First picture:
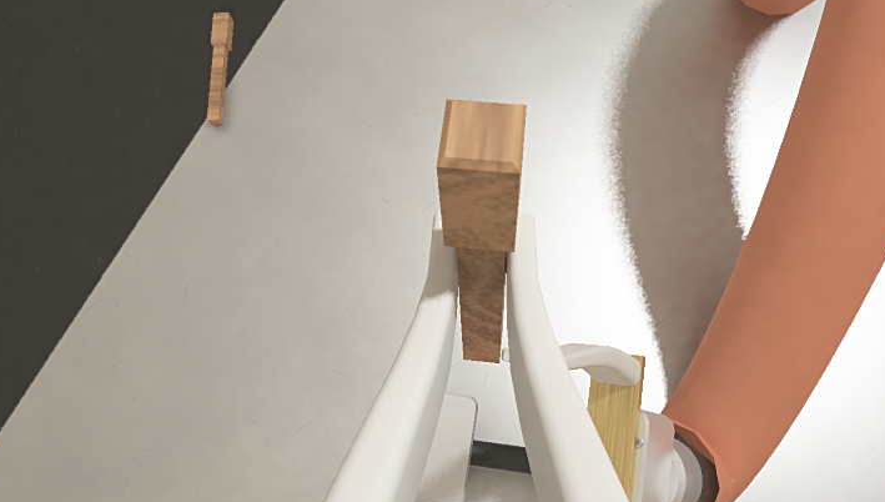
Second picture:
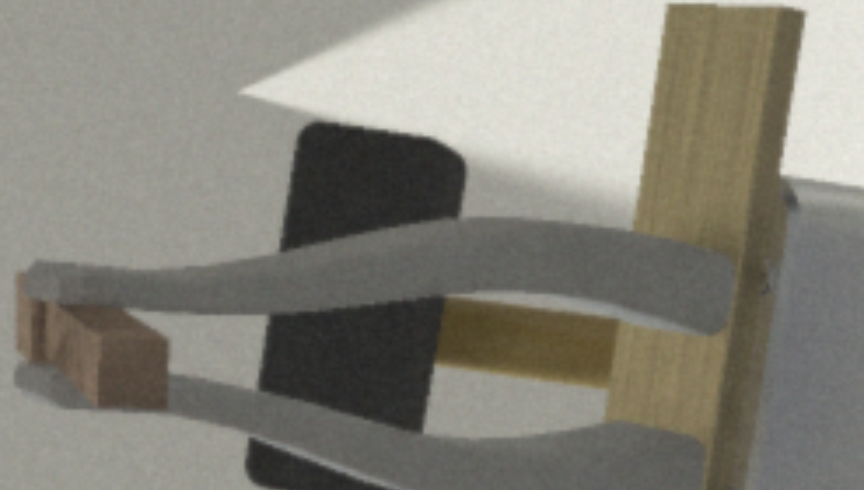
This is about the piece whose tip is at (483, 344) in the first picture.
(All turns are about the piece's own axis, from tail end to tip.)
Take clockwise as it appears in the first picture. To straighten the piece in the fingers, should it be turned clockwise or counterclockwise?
Counterclockwise

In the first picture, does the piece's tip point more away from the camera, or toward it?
Away
